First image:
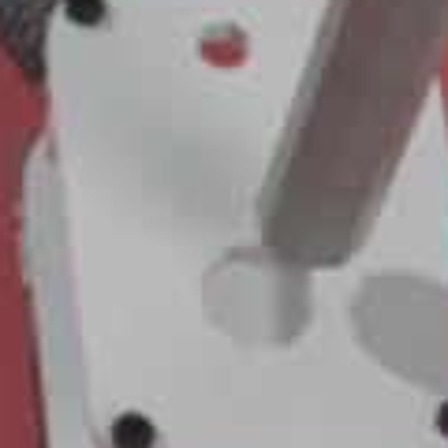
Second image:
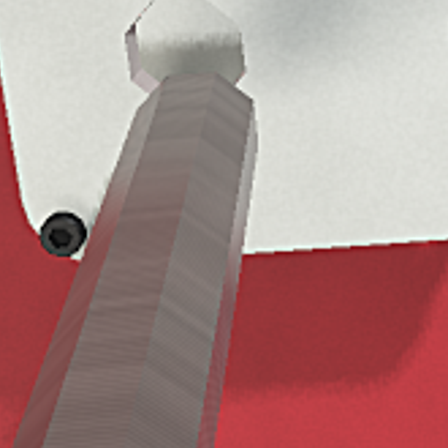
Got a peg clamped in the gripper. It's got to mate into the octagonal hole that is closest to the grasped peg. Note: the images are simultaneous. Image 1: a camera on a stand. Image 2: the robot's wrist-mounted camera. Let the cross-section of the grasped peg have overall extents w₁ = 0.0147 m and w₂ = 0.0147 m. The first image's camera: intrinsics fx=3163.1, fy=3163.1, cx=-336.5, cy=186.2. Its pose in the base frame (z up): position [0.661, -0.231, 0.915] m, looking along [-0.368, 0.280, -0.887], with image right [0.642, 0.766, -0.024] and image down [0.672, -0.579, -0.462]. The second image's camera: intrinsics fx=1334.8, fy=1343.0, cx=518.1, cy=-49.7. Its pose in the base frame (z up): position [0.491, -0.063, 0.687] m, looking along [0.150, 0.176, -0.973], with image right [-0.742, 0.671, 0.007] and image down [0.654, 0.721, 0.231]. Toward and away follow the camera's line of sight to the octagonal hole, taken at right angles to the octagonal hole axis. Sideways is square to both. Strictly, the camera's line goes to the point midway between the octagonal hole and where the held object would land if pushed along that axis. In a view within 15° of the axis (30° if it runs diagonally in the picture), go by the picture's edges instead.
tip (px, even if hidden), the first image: [309, 227]
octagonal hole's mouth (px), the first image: [258, 295]
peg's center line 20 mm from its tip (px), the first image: [341, 144]
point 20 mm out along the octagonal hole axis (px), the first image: [279, 231]
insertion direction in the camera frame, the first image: [0.02, 0.46, 0.89]
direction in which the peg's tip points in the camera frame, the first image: [-0.04, 0.56, 0.83]
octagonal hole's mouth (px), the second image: [185, 53]
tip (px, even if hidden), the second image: [198, 124]
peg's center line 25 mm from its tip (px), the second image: [175, 217]
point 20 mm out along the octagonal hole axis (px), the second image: [146, 103]
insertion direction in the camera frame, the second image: [-0.01, -0.23, 0.97]
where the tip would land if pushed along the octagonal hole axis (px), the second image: [219, 90]
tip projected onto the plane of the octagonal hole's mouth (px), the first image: [295, 268]
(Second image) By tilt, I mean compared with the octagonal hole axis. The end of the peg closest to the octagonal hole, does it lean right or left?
It leans left.
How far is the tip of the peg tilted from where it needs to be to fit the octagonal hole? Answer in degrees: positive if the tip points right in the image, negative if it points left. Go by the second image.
-6.7°
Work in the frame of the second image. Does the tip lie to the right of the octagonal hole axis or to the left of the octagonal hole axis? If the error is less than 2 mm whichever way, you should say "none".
right
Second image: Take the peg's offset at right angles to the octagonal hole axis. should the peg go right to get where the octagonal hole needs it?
no
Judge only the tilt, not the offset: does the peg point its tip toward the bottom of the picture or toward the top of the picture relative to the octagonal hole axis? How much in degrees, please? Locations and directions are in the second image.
3.6° up
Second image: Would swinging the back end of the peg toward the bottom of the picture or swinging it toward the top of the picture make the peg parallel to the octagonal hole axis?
up
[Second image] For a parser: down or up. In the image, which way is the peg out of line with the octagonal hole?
down
